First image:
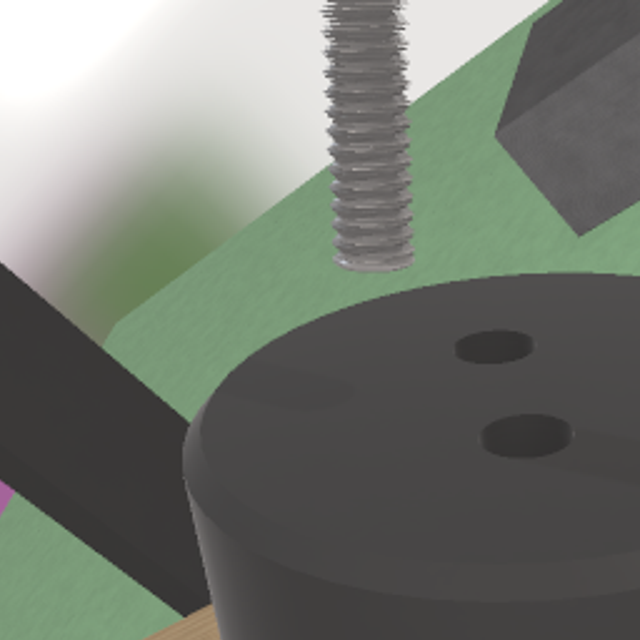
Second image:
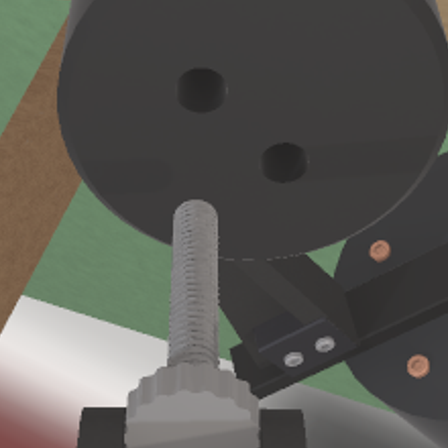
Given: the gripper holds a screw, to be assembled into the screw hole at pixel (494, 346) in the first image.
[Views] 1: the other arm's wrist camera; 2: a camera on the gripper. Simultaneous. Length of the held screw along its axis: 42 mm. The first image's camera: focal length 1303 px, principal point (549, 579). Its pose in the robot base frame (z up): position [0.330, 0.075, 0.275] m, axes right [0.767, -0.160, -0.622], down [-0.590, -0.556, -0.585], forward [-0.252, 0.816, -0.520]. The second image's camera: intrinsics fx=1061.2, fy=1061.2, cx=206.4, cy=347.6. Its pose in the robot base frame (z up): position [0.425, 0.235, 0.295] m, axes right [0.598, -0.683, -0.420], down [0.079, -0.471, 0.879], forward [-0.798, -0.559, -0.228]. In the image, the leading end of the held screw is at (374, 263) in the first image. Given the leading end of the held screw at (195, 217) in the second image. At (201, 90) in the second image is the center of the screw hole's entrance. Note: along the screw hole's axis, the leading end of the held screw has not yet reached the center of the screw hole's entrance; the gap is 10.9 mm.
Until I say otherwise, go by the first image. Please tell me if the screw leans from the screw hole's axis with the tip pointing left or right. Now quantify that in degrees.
left, 5 degrees

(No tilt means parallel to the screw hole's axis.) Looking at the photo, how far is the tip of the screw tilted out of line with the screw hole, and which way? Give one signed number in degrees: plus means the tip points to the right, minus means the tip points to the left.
-5°

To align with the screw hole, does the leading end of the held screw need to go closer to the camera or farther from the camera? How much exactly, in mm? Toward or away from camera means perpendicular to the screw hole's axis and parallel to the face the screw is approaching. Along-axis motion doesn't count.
farther, 8.9 mm

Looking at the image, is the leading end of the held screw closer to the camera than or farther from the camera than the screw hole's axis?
closer

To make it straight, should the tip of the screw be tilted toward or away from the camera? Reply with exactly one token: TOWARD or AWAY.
AWAY

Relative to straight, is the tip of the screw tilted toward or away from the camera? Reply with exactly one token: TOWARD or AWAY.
TOWARD
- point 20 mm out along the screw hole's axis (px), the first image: (475, 94)
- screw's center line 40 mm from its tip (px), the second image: (192, 430)
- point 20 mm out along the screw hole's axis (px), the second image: (200, 188)
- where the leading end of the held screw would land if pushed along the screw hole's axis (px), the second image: (196, 165)
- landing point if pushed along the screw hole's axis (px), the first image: (391, 402)
